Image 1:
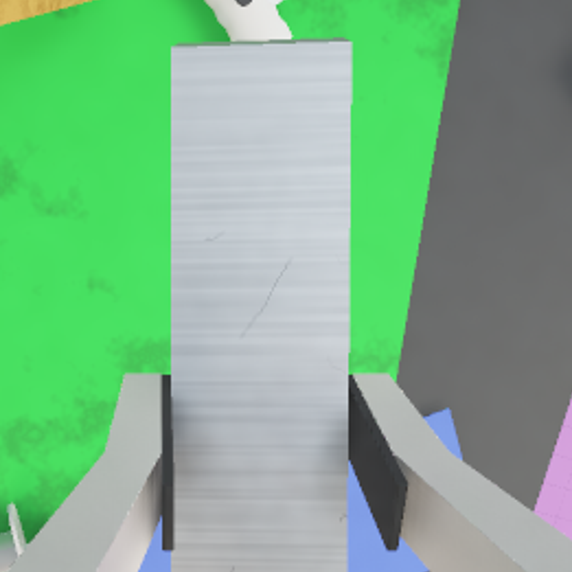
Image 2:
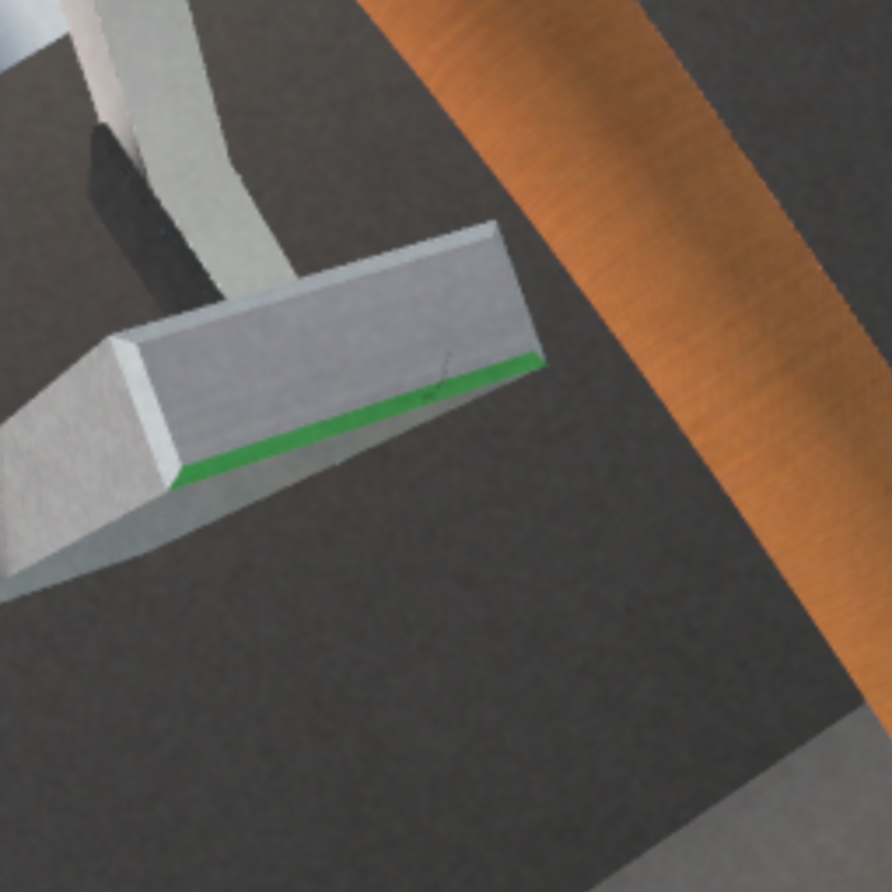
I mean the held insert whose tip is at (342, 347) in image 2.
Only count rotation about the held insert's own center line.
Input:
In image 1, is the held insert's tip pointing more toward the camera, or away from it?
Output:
away

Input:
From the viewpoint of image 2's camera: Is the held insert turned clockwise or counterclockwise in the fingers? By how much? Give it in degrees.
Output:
clockwise, 5°
